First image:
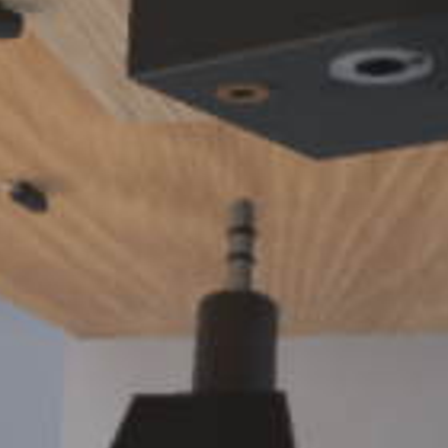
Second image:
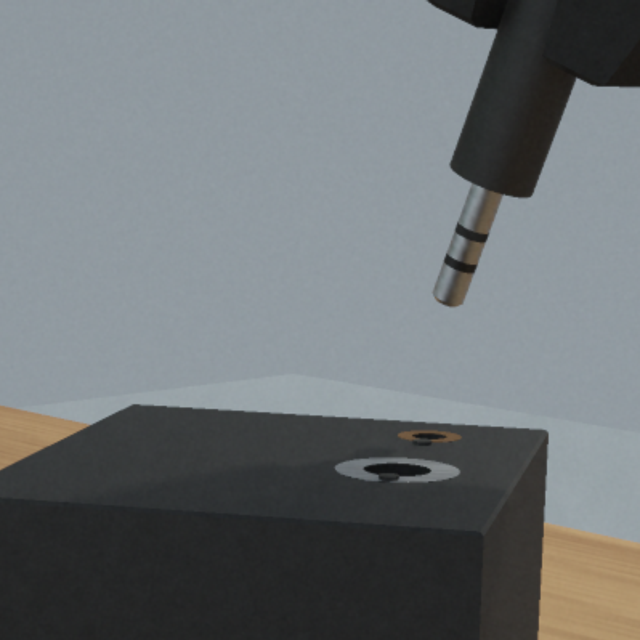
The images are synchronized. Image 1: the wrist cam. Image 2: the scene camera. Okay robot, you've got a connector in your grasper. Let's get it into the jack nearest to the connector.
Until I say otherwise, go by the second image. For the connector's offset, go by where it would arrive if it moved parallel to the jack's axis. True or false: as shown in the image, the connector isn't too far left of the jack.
True

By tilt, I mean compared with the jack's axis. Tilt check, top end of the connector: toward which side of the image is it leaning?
Right

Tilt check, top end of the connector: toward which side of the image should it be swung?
Left

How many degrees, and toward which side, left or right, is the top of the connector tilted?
17 degrees, right

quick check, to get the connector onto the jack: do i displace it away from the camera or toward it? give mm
away from the camera, 1 mm

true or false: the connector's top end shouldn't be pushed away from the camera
false

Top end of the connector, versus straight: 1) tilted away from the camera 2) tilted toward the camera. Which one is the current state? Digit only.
2

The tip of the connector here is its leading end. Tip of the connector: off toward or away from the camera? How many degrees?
Away, 12°
